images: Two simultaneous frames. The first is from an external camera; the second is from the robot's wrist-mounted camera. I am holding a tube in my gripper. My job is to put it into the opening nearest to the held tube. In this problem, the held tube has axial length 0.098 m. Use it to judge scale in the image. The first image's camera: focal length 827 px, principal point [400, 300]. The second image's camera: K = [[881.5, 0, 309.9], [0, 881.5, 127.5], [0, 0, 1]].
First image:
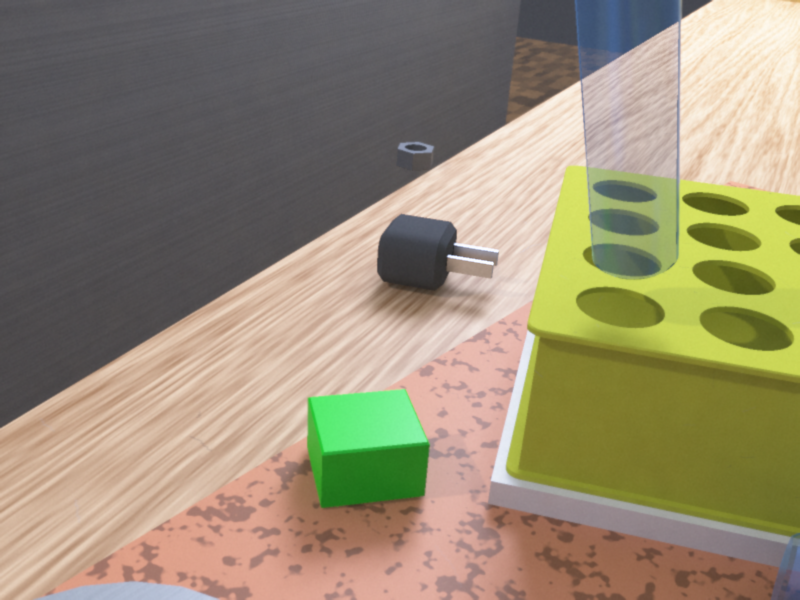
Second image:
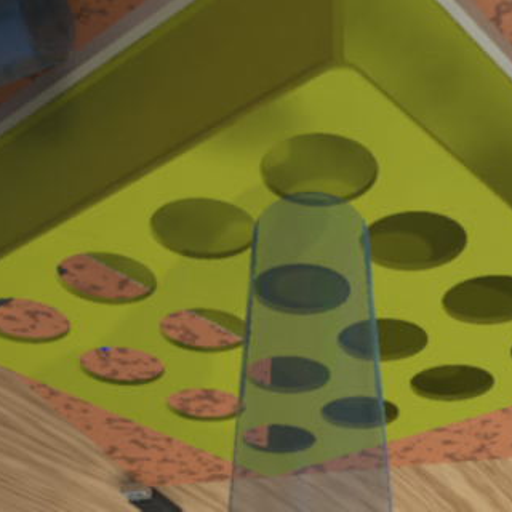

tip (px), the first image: [635, 257]
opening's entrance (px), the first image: [620, 306]
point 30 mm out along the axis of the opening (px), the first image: [643, 196]
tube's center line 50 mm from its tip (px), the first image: [629, 65]
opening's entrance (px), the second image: [318, 171]
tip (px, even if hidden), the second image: [310, 235]
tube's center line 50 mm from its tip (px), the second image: [310, 476]
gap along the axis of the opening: 14.6 mm
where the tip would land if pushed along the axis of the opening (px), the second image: [311, 171]
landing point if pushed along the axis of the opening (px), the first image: [624, 308]

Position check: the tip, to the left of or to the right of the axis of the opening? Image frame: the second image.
left

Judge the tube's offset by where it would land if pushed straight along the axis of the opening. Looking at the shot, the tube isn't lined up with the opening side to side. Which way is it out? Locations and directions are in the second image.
Left

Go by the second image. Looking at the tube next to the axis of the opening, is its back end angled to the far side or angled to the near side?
near side

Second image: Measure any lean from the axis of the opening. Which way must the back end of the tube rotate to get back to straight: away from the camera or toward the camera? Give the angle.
Away from the camera, 18°
